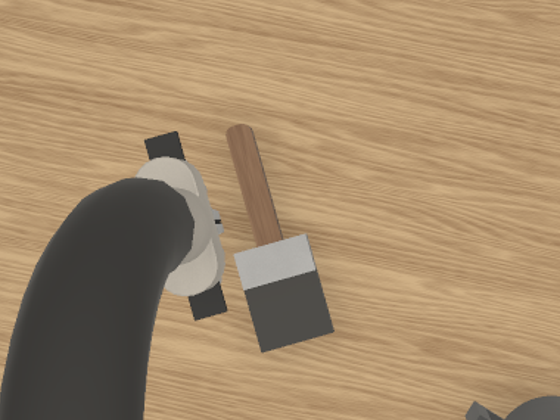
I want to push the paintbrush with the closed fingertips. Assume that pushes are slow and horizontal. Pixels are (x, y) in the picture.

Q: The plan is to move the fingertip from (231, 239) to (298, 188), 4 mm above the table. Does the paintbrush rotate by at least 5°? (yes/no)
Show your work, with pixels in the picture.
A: In the picture, it goes mostly right.
The center of mass is at (273, 254).
The push's line passes above the center of mass.
Pushing right, above the center of mass, turns it clockwise.
Answer: yes
